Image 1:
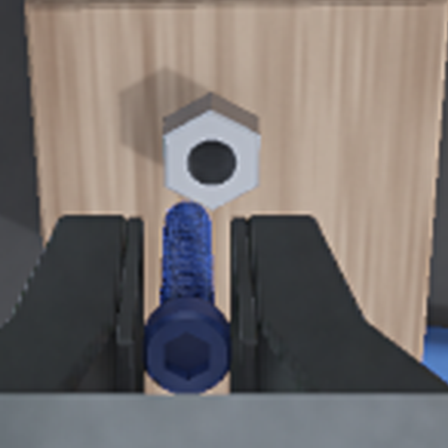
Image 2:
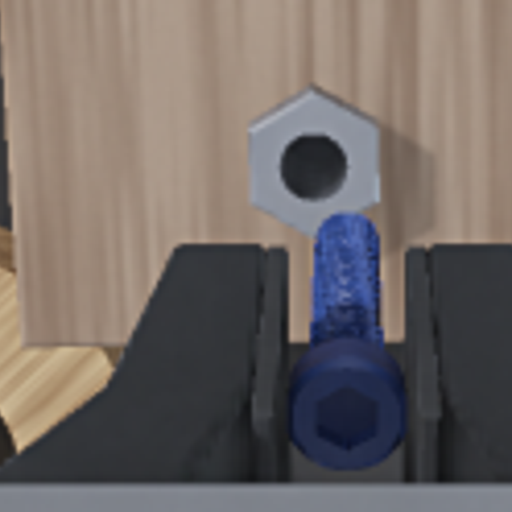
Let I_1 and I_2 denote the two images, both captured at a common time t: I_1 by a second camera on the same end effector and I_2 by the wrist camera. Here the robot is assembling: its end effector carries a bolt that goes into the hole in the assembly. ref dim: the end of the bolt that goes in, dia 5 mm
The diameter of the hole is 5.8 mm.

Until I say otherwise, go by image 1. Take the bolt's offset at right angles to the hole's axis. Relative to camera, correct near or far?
Far

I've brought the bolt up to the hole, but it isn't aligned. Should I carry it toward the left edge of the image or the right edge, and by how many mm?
The right edge, 2.6 mm

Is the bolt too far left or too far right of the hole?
left

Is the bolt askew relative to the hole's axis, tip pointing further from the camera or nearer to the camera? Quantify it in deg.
8° further

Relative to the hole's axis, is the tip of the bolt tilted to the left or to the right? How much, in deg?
0°
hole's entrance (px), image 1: (211, 163)
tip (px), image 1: (187, 222)
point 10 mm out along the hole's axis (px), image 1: (212, 202)
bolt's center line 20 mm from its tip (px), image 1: (187, 297)
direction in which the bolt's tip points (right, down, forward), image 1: [0.00, -0.42, 0.91]
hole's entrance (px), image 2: (313, 167)
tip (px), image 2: (346, 240)
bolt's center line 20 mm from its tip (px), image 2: (346, 340)
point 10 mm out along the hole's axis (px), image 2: (312, 188)
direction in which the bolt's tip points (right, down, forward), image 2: [0.00, -0.42, 0.91]
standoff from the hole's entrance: 19.2 mm
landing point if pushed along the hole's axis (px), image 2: (345, 195)
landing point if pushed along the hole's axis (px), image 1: (188, 143)

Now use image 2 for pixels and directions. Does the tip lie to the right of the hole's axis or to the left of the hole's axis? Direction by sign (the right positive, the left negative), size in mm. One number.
2.7

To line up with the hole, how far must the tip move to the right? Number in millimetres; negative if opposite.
-2.7
